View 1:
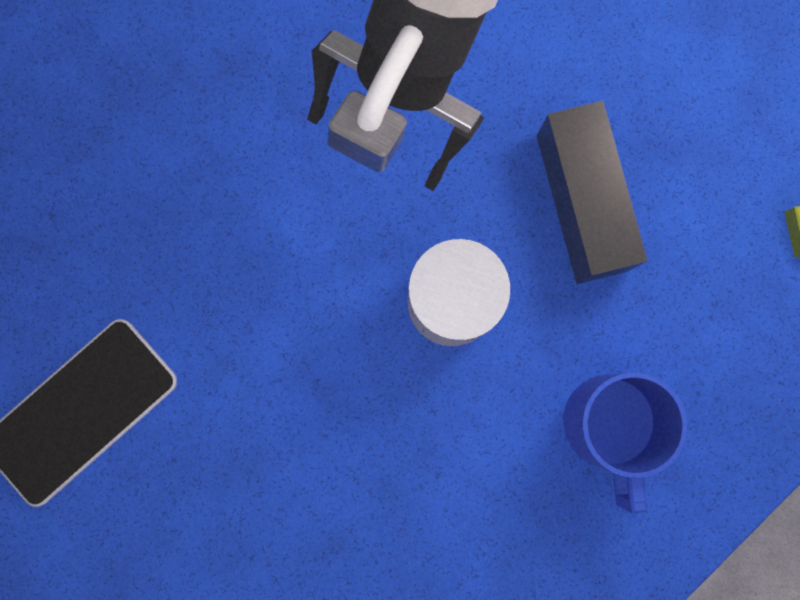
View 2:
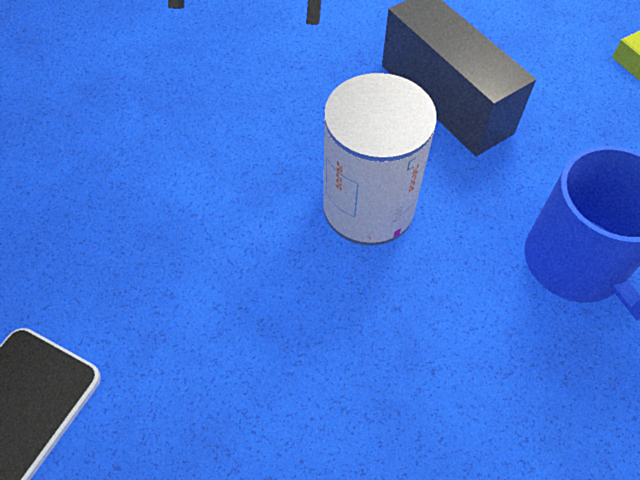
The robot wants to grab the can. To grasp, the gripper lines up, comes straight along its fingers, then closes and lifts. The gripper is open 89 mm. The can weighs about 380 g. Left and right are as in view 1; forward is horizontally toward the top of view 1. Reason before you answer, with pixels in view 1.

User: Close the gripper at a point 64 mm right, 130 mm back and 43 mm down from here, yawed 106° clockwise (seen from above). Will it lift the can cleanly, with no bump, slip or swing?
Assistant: Open fingertips: (417, 375) and (501, 292)
Their height above the table: 89 mm
Way in: a finger hits the can at (508, 294).
Answer: No.
